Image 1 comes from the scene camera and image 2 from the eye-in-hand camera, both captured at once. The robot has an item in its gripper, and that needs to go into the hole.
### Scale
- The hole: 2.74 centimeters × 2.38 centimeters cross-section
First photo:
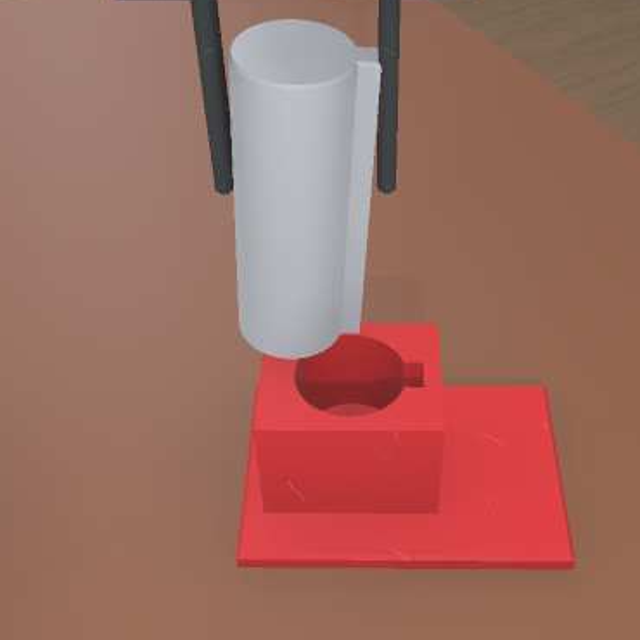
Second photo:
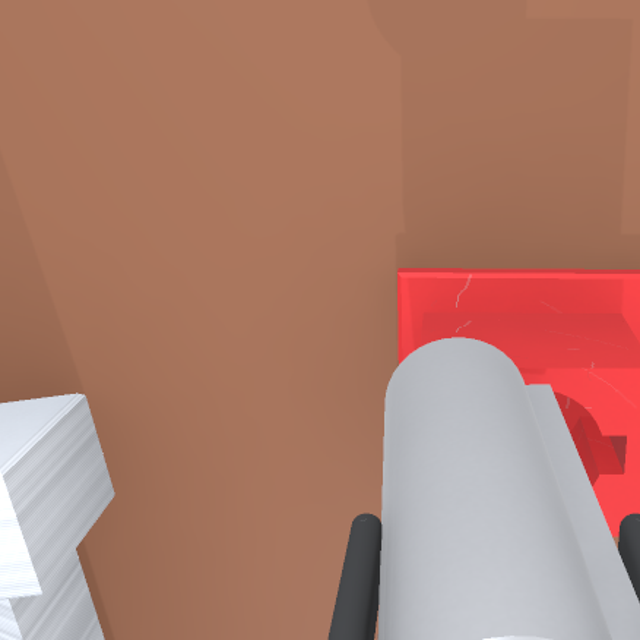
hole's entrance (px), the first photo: [350, 374]
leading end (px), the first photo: [291, 322]
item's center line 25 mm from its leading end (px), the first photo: [292, 233]
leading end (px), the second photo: [455, 402]
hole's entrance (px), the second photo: [532, 454]
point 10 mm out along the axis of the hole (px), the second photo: [538, 485]
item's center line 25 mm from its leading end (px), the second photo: [469, 488]
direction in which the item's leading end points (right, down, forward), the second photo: [-0.06, -0.33, 0.94]
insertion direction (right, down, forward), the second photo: [0.00, -0.30, 0.95]
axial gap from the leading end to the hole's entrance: 4 mm
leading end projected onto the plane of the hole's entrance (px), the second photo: [455, 391]
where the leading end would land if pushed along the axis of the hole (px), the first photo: [292, 336]
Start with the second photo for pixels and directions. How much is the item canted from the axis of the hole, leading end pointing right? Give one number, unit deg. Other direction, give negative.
-3
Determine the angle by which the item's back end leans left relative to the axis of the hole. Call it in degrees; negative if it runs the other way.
-3
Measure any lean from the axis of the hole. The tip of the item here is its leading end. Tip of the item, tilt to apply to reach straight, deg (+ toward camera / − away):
-2°
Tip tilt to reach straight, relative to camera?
2° away from the camera.
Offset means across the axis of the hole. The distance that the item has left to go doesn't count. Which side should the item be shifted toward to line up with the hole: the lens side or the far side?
the far side
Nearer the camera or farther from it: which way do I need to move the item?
Farther from it.
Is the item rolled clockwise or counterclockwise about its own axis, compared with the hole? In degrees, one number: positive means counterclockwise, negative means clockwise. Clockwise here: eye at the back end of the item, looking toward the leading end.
0
